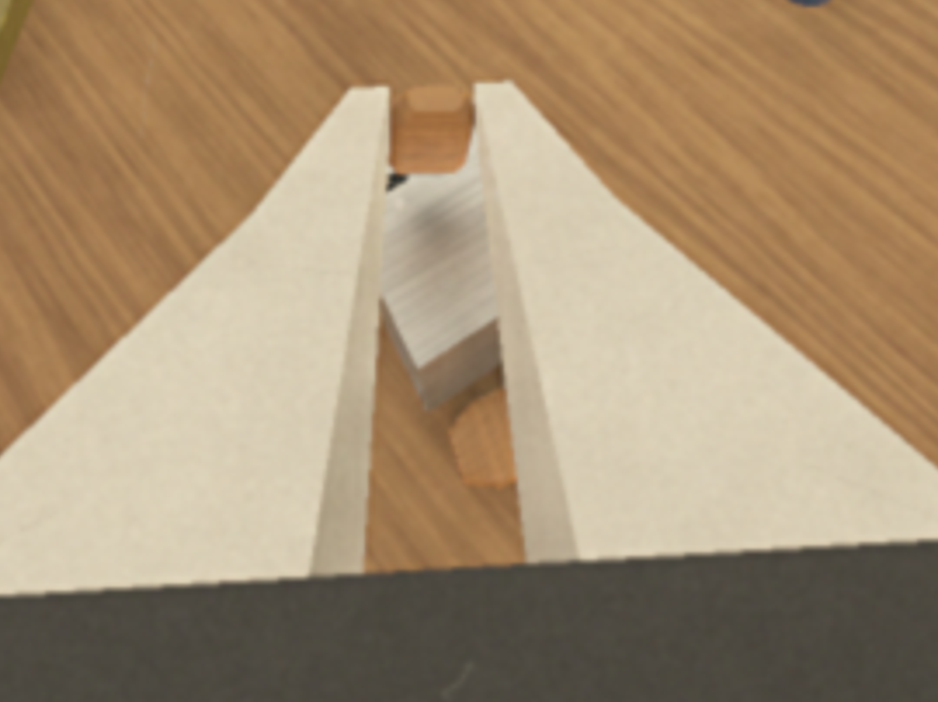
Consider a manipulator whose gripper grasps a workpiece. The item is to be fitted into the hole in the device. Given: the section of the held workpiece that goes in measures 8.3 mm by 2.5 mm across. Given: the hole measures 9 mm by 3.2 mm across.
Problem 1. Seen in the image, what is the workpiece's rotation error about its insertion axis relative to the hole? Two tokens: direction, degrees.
clockwise 27
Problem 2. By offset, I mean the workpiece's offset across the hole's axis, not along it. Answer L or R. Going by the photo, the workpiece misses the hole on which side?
R
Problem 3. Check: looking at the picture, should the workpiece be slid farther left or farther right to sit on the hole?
Farther left
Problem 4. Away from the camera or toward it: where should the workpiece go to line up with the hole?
Away from it
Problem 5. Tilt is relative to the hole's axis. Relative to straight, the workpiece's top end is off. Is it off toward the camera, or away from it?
toward
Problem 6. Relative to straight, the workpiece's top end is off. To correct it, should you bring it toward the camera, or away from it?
away
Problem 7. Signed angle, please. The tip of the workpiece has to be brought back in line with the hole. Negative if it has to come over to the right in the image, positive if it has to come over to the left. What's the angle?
-6°
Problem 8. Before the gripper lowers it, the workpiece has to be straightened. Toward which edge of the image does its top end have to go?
Left
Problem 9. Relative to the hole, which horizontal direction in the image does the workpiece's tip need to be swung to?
Right
